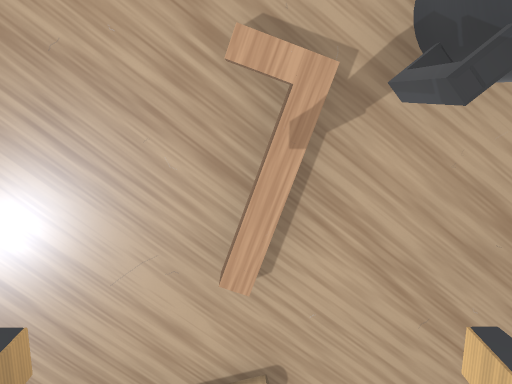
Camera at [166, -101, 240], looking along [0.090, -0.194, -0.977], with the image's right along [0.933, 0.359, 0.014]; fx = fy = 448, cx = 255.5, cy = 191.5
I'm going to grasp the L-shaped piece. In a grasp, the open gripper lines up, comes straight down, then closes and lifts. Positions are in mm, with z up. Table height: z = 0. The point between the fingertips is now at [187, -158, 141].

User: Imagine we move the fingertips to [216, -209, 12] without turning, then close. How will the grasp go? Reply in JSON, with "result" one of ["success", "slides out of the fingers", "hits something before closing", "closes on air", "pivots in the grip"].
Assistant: {"result": "closes on air"}

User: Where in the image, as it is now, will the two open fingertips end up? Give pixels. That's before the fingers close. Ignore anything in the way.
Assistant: [168, 313] and [359, 313]

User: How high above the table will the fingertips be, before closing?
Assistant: 12 mm
